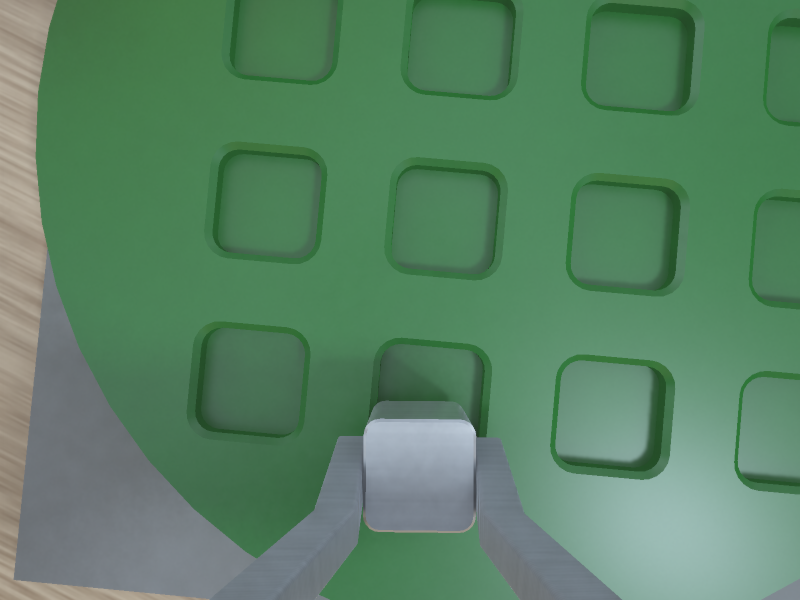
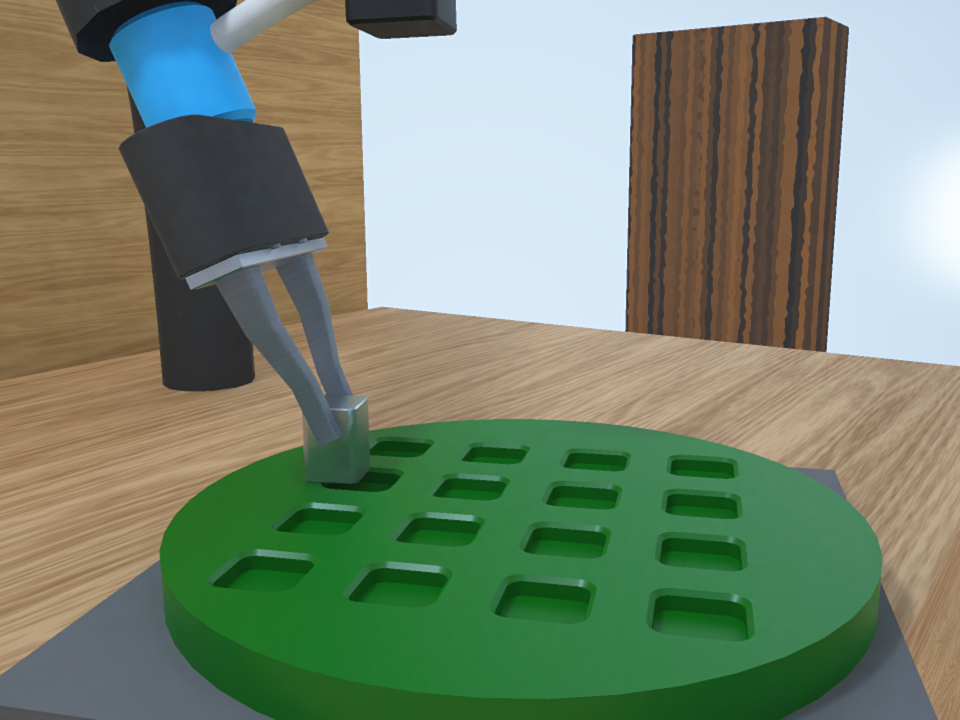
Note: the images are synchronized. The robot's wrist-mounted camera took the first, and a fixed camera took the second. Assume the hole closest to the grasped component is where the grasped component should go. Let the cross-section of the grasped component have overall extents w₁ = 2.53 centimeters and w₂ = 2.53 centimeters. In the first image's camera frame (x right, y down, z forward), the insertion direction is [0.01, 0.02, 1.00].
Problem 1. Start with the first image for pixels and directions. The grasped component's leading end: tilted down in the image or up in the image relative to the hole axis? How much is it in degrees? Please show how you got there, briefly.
Leading end at [417, 447]
30 mm back along its center line: [419, 471]
If it were straight, that would be at [419, 471]
The difference has a component of 0.0 px up in the image
At about 4.36 px/mm, that's 0.0 / 4.36 = 0.0 mm
Its rear end leans asin(0.0 / 30) = 0° that way
=> 0 deg

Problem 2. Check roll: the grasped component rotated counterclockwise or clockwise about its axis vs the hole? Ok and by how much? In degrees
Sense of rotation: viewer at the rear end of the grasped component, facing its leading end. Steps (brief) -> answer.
Across its leading end, its midline runs from [373, 446] to [461, 447]
Matched to the hole, that would run from [374, 443] to [461, 451]
So it's rolled about 5° counterclockwise
=> Counterclockwise, 5 deg

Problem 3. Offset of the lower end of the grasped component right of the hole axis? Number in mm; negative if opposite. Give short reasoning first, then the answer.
Leading end at [417, 447], hole at [429, 400]
Gap along the axis ≈ 0.1 mm
Pushed straight in, it lands at [417, 447]
Its miss has a component of 12.1 px left
Scale that way ≈ 3.65 px/mm
Offset = 12.1 / 3.65 = 3.3 mm
=> -3.3

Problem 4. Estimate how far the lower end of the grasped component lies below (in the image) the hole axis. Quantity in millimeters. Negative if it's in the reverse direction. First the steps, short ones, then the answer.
Leading end at [417, 447], hole at [429, 400]
Gap along the axis ≈ 0.1 mm
Pushed straight in, it lands at [417, 447]
Its miss has a component of 47.0 px down in the image
Scale that way ≈ 3.66 px/mm
Offset = 47.0 / 3.66 = 12.8 mm
=> 12.8

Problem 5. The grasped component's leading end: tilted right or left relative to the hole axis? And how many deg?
0 deg

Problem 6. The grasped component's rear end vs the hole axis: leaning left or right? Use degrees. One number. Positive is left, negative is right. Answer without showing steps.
0
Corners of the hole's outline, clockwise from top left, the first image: [381, 342], [487, 352], [478, 457], [372, 448]
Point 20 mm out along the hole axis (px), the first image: [432, 409]
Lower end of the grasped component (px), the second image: [338, 474]
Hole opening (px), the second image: [363, 478]
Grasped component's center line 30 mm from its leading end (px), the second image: [335, 411]
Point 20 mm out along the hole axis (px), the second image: [361, 436]
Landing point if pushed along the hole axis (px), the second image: [338, 475]

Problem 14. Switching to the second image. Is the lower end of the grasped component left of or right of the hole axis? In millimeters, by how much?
Left, 11.3 mm

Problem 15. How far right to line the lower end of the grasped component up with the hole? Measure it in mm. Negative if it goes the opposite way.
11.3
